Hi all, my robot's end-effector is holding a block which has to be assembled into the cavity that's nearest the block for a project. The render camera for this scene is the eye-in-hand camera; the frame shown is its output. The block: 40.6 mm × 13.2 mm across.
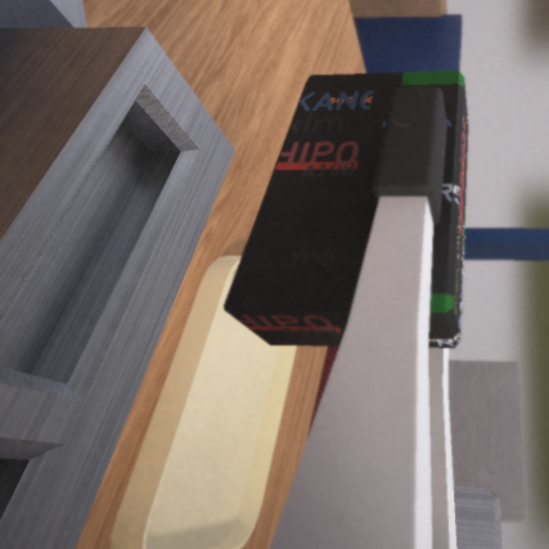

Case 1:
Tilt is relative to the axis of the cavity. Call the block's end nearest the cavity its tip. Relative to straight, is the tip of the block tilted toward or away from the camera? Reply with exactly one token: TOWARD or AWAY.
AWAY

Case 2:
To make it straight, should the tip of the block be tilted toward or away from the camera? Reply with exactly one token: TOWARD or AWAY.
TOWARD

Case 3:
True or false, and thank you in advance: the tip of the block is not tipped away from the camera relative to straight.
False

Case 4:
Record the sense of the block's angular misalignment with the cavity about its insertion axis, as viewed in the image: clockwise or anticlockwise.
clockwise

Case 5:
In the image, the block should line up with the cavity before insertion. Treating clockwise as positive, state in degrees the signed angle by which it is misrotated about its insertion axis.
+3°

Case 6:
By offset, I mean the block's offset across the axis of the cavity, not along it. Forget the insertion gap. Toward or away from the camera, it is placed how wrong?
Too much toward the camera

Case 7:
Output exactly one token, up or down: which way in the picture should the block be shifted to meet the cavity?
down

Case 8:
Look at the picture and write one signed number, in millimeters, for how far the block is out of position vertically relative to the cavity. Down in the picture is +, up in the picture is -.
-5 mm

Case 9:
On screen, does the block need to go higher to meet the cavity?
No
